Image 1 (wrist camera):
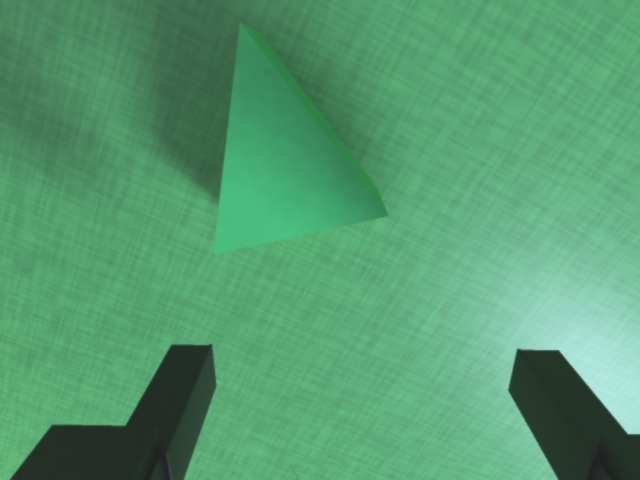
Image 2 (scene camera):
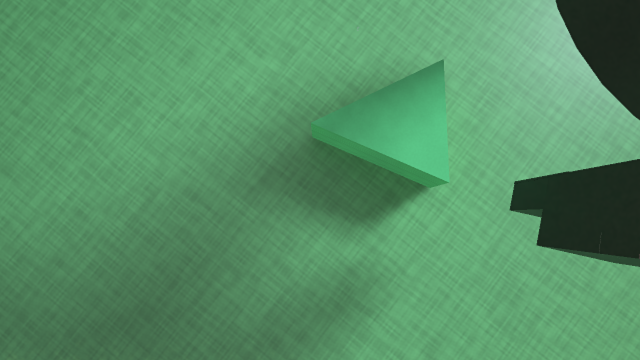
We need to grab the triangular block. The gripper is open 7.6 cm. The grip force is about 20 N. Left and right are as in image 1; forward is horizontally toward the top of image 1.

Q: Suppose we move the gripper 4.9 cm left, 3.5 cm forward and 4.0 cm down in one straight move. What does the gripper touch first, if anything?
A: The triangular block
